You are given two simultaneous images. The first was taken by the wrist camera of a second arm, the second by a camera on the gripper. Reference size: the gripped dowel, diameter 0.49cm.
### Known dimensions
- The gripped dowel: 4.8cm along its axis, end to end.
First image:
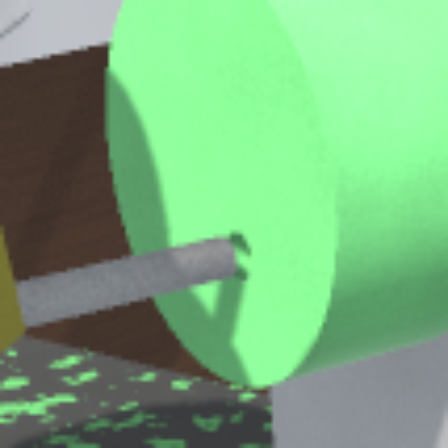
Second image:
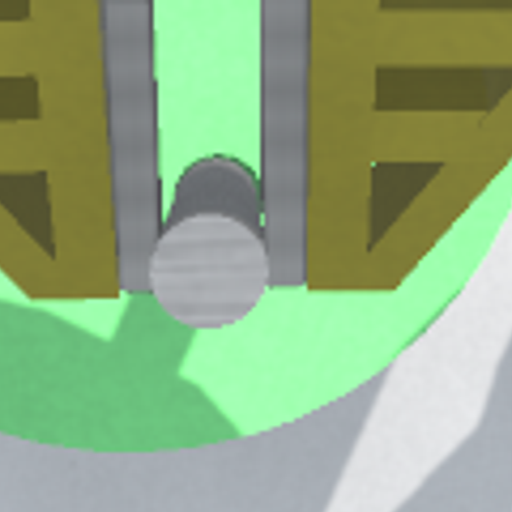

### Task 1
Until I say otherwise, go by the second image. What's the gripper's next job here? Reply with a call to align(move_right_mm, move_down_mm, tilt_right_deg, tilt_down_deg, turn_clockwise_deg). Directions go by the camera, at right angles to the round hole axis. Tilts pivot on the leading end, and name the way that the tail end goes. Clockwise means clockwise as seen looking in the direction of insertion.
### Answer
align(0.1, 0.2, 0, 0, 0)
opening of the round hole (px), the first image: (239, 255)
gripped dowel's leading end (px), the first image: (225, 256)
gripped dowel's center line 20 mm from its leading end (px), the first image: (64, 294)
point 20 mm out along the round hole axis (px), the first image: (79, 292)
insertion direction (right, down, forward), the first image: [0.80, -0.19, 0.57]
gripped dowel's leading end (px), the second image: (216, 196)
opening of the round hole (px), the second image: (218, 198)
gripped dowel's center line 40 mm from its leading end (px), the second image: (210, 254)
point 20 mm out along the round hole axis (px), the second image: (217, 219)
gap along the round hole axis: 0.17 cm
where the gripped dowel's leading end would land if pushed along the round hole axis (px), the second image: (216, 195)
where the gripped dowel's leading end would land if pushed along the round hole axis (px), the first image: (238, 253)
